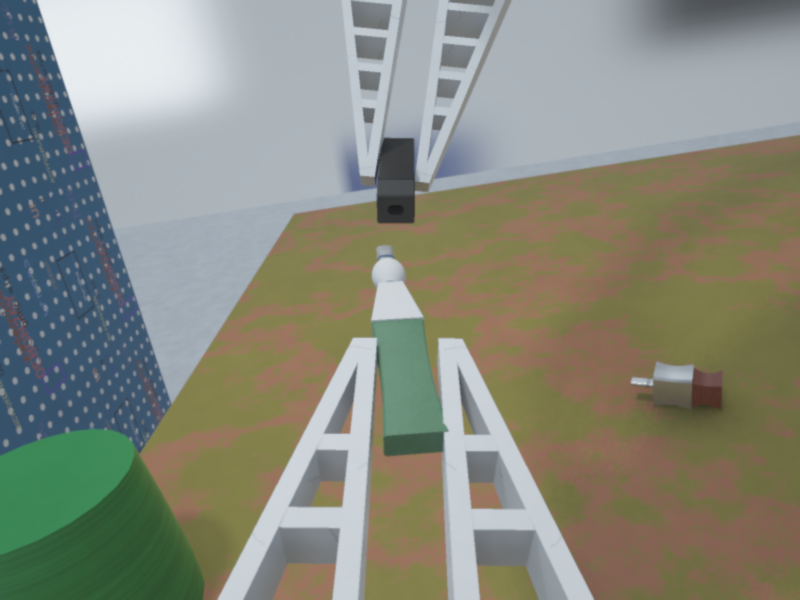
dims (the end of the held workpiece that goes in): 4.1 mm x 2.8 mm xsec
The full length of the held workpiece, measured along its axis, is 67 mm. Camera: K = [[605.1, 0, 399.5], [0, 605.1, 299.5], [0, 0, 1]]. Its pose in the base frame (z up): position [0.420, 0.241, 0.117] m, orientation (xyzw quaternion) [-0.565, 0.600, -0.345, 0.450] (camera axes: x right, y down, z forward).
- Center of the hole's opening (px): (395, 210)
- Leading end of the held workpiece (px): (384, 250)
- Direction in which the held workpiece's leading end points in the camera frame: [-0.10, -0.52, 0.85]
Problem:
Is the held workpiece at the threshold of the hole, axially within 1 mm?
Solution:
No
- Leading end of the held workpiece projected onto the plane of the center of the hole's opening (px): (387, 207)
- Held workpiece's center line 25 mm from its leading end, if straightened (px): (380, 315)
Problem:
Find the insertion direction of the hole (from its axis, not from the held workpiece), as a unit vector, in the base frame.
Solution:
[0.95, -0.02, 0.30]
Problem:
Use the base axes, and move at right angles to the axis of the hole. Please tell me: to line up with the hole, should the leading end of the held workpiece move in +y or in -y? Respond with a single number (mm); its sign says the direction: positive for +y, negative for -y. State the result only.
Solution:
-2.2
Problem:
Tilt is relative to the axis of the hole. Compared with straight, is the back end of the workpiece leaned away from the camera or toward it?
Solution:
Toward the camera
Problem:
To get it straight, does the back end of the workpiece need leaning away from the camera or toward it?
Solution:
Away from the camera
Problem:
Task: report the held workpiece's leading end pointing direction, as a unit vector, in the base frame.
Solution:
[0.98, 0.11, 0.19]
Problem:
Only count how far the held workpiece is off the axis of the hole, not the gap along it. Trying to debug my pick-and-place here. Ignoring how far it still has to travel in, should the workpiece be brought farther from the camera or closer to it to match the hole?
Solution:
Farther
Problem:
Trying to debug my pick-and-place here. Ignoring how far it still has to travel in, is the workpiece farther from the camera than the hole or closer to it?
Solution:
Closer
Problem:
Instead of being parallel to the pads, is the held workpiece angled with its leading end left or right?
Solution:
Left
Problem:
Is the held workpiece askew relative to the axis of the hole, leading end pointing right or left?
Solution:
Left
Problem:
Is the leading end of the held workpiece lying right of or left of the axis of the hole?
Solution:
Left
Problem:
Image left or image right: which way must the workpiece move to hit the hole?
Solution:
Image right
